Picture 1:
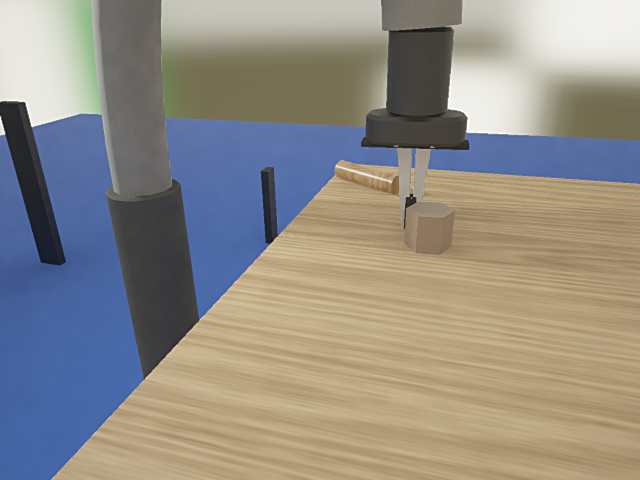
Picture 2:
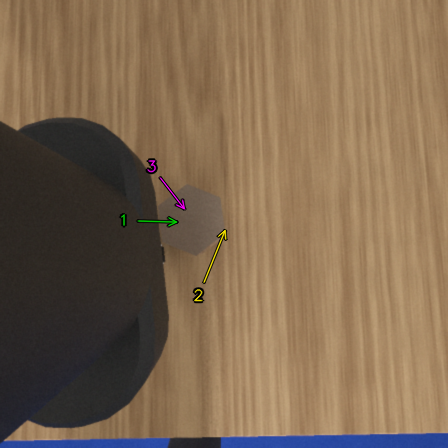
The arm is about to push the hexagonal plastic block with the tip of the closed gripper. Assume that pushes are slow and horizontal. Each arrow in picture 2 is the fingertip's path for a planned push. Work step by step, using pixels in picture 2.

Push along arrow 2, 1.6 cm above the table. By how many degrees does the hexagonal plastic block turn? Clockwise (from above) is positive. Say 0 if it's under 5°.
Center of mass: (194, 222)
Path: (204, 282) to (225, 230)
Looking along the push, its line passes 2.2 cm right of the center of mass.
Pushing on the right turns it counterclockwise.
Answer: -24
